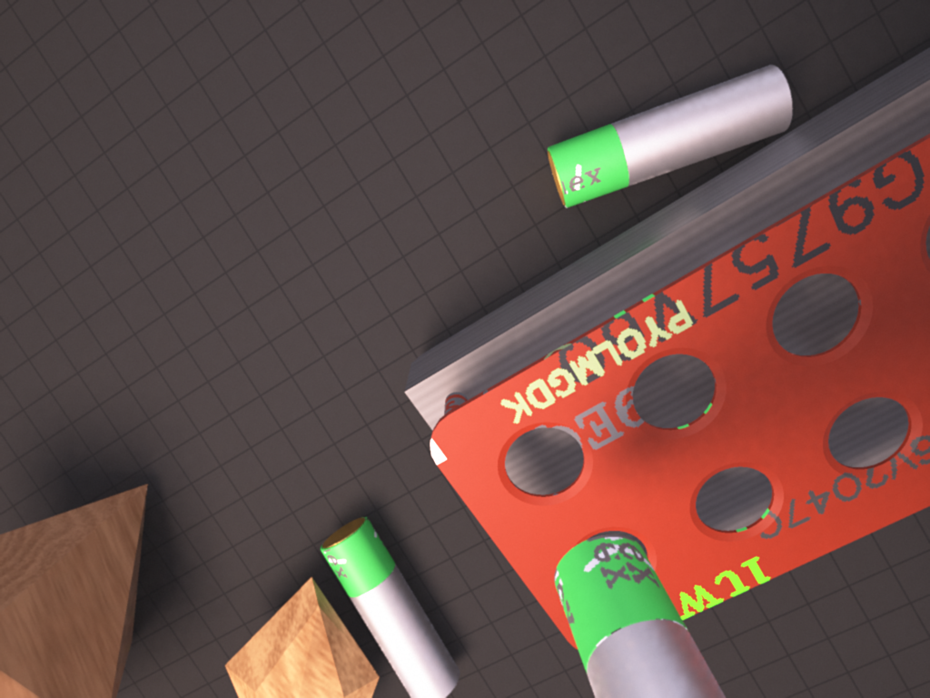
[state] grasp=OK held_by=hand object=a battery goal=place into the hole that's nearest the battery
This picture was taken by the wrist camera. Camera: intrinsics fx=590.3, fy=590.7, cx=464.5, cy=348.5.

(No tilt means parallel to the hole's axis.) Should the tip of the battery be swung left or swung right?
It should be swung right.
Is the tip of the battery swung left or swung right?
It's swung left.
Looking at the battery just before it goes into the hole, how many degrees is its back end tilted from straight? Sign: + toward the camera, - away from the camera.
-10°
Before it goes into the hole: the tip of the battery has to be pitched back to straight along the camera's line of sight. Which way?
Away from the lens
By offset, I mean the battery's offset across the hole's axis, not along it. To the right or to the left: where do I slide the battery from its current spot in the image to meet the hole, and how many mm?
To the left, 4.1 mm
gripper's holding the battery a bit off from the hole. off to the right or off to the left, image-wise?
to the right
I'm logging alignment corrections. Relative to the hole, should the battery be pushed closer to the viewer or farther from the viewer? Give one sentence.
It should be pushed closer to the viewer.
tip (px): [599, 568]
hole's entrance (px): [545, 465]
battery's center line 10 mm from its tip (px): [625, 625]
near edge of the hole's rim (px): [535, 430]
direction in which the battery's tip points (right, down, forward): [-0.15, -0.45, 0.88]
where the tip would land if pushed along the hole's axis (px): [571, 479]
